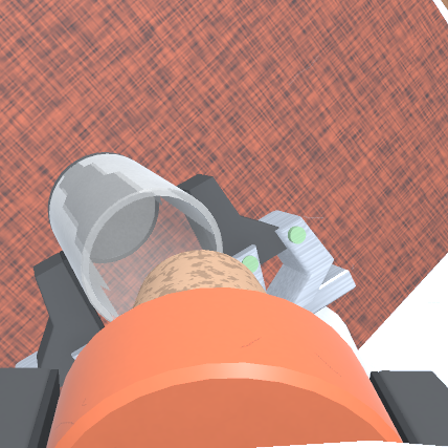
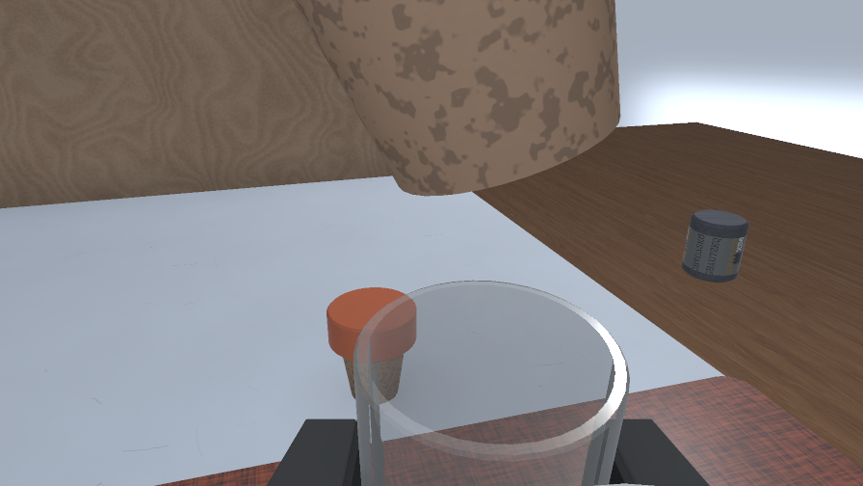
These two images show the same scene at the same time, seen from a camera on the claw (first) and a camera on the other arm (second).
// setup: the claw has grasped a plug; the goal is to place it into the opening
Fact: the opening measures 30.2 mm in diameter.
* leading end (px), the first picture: (200, 308)
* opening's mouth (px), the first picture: (155, 261)
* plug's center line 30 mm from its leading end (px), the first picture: (214, 426)
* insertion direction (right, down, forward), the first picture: [-0.32, -0.19, 0.93]
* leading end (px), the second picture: (503, 145)
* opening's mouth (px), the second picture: (488, 348)
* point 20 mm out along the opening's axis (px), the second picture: (499, 199)
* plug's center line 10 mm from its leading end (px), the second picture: (474, 49)
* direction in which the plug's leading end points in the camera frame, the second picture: [0.33, 0.87, 0.37]
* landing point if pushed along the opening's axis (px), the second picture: (488, 347)
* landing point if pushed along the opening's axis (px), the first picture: (155, 261)
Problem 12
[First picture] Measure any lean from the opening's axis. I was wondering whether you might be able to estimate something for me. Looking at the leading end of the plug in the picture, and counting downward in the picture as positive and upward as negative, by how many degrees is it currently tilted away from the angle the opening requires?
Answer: -6°
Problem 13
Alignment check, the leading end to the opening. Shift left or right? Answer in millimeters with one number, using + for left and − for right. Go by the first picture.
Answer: 0.0
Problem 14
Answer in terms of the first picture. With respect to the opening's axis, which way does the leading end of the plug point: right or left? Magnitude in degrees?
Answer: right, 19 deg
